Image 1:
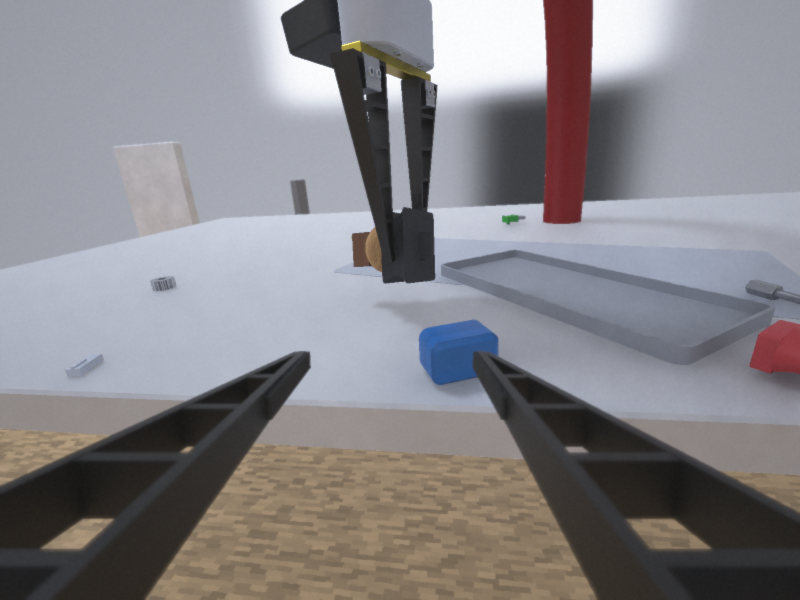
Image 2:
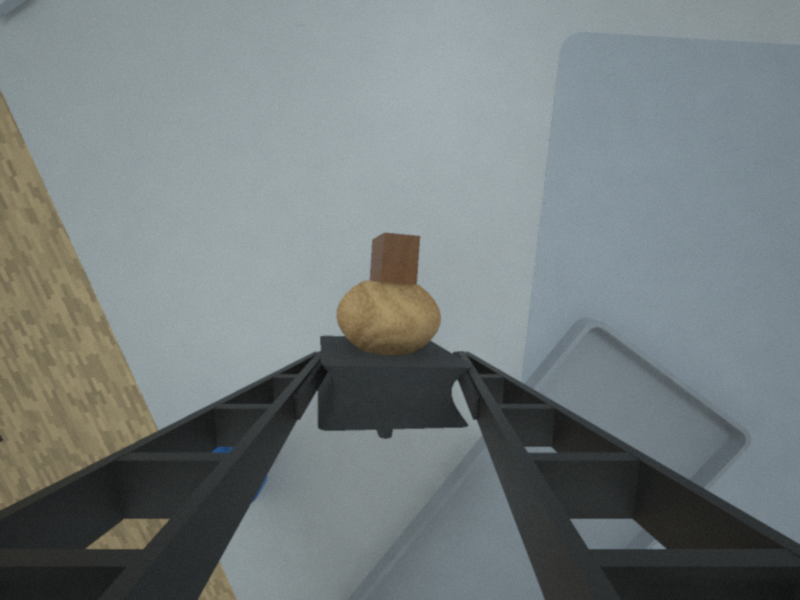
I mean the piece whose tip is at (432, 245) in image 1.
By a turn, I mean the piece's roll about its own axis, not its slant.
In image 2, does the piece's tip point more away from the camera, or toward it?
Away
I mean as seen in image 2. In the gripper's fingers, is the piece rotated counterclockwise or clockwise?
Counterclockwise
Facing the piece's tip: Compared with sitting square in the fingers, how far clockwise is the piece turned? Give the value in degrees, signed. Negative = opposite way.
13
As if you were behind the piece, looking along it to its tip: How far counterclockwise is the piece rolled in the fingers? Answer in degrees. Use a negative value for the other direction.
13
